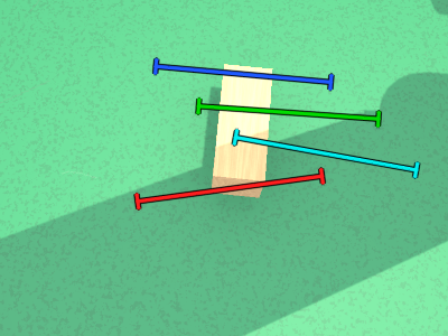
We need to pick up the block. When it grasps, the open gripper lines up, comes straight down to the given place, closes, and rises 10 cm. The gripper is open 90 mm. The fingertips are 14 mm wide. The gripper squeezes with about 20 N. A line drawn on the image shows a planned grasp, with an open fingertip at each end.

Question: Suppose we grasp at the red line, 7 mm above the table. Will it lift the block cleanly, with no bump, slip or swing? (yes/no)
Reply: yes
